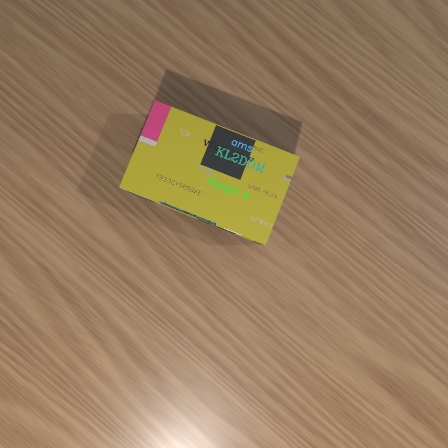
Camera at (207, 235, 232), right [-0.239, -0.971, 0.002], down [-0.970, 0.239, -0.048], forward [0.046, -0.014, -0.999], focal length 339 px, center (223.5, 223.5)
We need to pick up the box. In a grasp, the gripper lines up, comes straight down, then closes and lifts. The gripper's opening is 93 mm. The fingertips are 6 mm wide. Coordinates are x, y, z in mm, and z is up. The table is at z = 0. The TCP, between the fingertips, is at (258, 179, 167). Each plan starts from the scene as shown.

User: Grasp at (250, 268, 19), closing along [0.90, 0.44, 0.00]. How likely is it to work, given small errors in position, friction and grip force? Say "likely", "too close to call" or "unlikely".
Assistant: unlikely

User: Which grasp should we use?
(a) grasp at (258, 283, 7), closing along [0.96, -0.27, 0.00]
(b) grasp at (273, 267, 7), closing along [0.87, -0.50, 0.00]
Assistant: (b)

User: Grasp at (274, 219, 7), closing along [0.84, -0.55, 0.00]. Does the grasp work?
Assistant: No.

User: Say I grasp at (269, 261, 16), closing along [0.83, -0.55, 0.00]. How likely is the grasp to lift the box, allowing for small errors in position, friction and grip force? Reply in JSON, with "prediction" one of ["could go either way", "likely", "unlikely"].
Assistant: {"prediction": "likely"}

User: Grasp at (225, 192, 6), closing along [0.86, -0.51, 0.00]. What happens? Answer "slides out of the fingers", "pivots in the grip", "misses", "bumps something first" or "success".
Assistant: success

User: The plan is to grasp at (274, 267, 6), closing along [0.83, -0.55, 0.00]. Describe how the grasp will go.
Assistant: It's held firmly, and lifts cleanly.

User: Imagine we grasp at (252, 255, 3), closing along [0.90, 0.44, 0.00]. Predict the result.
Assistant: A finger hits the box on the way in.

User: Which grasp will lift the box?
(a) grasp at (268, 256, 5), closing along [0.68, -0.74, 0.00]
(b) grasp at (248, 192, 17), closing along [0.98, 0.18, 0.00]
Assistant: (a)

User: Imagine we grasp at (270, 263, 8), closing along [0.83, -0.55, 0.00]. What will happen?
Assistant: It's held firmly, and lifts cleanly.
